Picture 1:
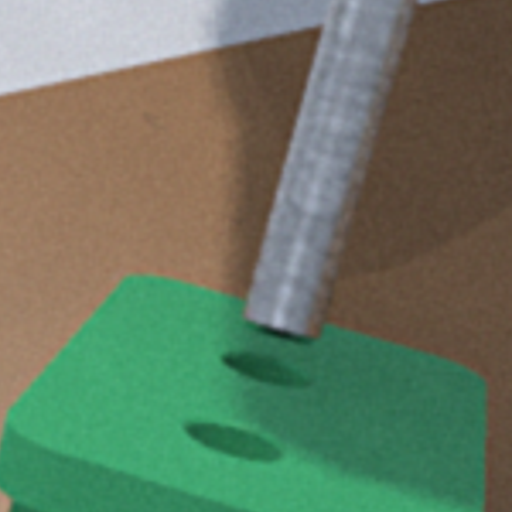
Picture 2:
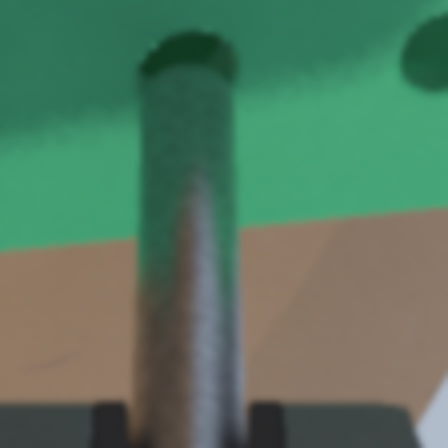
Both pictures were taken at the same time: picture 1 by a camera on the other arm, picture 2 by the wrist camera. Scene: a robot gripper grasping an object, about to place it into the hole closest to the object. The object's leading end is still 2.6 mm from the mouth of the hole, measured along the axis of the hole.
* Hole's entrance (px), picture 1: (266, 369)
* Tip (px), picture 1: (277, 337)
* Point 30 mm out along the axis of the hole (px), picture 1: (375, 1)
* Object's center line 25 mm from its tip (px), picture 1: (365, 32)
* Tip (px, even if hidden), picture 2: (187, 96)
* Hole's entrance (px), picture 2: (187, 75)
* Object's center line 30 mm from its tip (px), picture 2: (187, 417)
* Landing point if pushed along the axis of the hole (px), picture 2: (179, 74)
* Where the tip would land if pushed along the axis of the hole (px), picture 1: (269, 367)

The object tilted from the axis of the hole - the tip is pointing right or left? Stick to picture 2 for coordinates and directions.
Right

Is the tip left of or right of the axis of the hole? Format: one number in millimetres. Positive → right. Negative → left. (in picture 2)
-0.5

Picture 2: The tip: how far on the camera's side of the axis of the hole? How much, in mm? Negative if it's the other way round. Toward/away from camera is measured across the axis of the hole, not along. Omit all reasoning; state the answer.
0.4

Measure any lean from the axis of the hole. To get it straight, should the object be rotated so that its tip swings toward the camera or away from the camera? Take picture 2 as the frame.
Toward the camera
